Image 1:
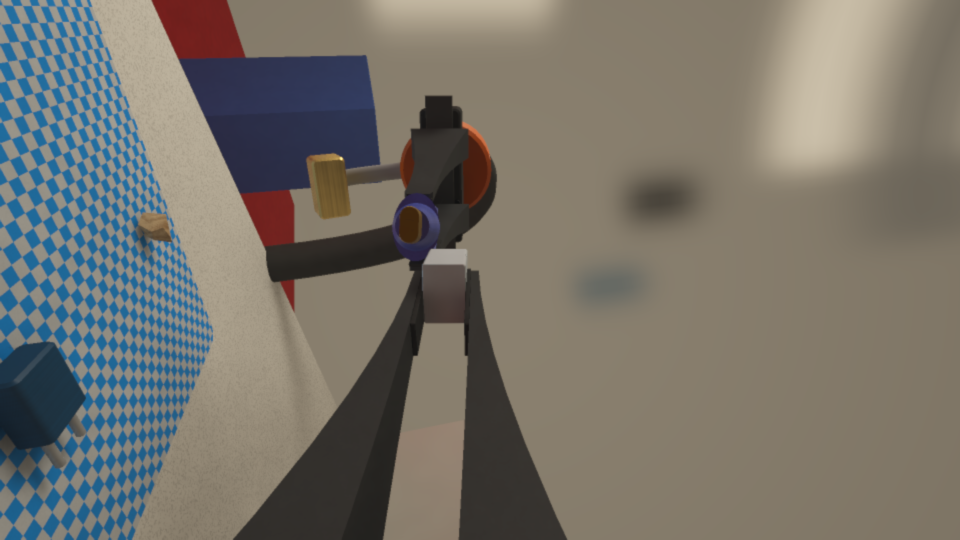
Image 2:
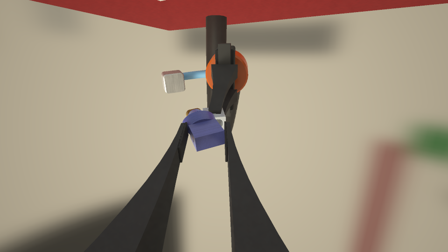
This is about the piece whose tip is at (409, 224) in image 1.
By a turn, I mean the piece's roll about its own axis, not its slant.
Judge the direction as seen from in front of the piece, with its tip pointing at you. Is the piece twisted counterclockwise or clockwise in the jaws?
Clockwise

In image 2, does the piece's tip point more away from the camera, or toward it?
Away

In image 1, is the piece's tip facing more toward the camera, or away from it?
Toward

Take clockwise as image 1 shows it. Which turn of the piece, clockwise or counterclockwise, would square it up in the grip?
Counterclockwise
